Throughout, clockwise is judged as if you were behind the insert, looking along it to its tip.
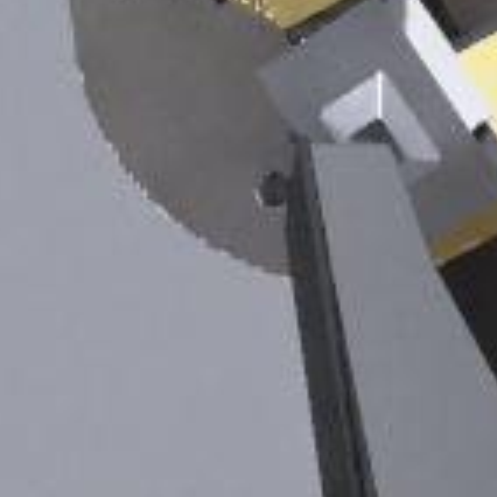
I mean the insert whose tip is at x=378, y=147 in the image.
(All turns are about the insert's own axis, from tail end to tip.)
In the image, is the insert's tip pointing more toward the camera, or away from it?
toward
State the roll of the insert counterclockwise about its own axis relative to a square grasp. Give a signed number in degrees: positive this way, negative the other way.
-5
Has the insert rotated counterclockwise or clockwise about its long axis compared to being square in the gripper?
clockwise
